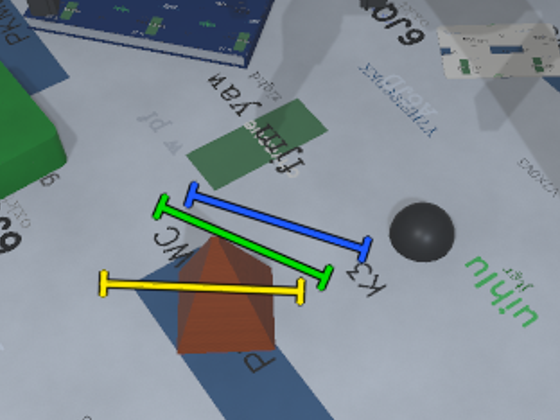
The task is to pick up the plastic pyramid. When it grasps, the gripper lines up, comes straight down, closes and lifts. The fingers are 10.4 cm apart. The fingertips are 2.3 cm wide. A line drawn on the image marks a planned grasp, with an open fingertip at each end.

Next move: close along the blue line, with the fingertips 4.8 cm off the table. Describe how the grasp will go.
The fingers miss it, and close on air.
